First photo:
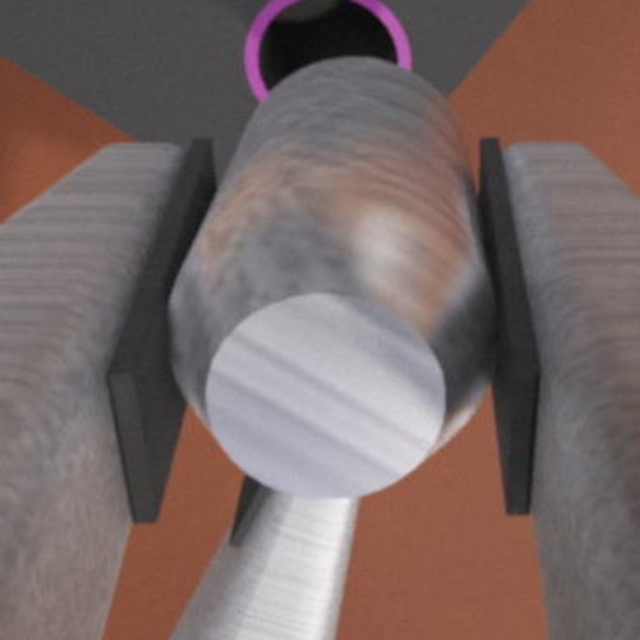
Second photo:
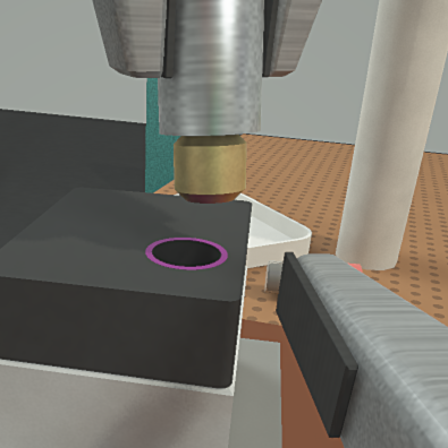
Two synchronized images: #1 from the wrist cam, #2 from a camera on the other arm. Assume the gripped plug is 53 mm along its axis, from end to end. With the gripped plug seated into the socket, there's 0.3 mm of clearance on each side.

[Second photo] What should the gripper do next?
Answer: Swing the gripped plug's rear end 4° to the right and 7° nearer to the camera, pivoting on its tip. Move the gripped plug 4 mm to the left and 1 mm nearer to the camera. Then guide it straight in.
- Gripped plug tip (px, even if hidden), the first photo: (362, 123)
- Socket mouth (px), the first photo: (328, 62)
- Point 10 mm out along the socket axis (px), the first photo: (322, 98)
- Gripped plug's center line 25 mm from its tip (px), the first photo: (350, 215)
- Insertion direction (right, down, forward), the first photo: [-0.04, -0.49, 0.87]
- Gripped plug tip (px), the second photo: (209, 198)
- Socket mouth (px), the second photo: (186, 252)
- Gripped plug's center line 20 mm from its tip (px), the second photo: (209, 101)
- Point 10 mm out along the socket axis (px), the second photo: (188, 210)
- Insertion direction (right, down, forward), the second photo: [-0.03, 0.90, 0.45]
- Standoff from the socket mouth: 13 mm
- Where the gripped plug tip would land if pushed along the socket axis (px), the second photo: (206, 252)
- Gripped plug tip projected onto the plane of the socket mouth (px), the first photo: (366, 76)
